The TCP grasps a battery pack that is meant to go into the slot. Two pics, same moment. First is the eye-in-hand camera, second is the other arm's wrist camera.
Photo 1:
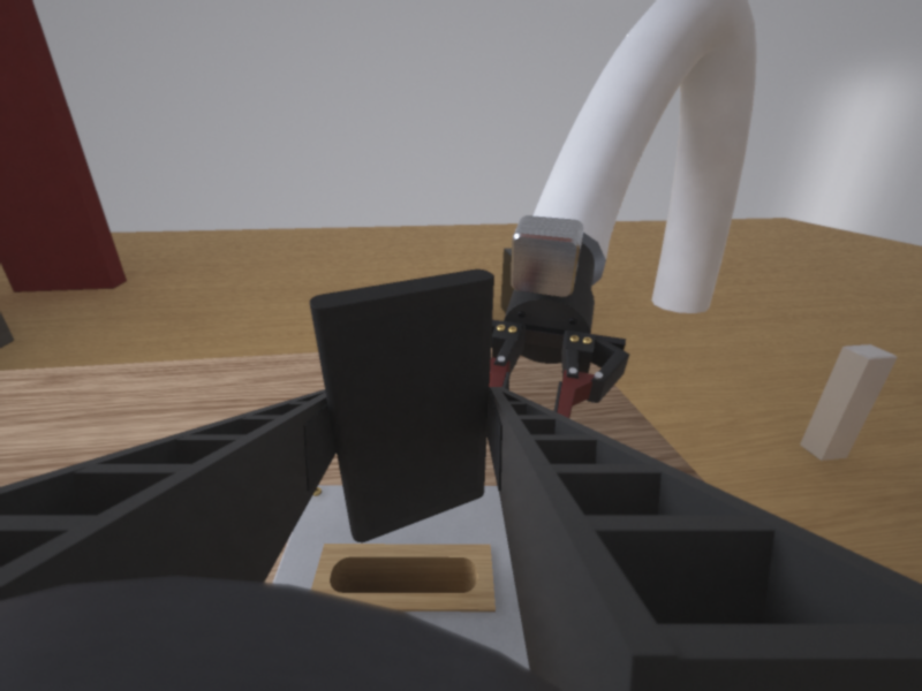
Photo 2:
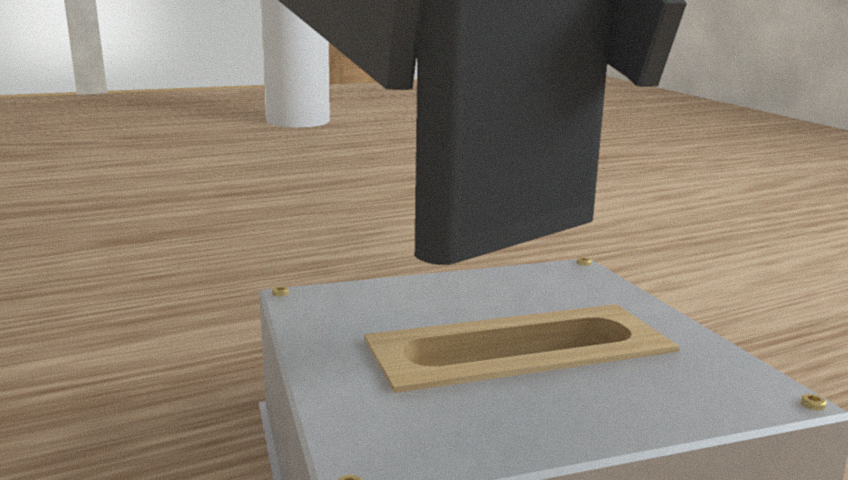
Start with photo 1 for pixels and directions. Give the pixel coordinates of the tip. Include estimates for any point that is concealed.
[420, 509]

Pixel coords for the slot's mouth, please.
[404, 574]

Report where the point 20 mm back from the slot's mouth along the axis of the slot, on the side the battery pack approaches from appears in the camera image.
[401, 541]

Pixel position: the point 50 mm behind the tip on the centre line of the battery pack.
[414, 402]

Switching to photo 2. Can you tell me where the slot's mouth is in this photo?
[519, 340]

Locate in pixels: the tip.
[511, 236]

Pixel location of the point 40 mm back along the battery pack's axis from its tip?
[522, 44]

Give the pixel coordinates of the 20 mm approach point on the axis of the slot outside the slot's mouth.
[524, 260]

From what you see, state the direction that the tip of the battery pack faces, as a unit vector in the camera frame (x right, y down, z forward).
[-0.02, 0.96, 0.30]

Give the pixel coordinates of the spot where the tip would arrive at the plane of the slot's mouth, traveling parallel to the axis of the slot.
[505, 356]

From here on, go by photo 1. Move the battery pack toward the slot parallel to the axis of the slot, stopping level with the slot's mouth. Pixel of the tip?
[423, 557]

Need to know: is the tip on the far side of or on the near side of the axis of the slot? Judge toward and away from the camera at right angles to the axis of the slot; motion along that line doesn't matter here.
Far side

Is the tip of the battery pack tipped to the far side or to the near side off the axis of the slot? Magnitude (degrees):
0 deg

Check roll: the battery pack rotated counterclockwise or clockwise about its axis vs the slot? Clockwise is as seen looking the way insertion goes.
Counterclockwise

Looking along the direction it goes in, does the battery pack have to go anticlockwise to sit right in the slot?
No

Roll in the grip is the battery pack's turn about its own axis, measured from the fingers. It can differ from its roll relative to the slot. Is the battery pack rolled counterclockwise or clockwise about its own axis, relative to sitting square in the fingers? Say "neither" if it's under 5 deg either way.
Counterclockwise
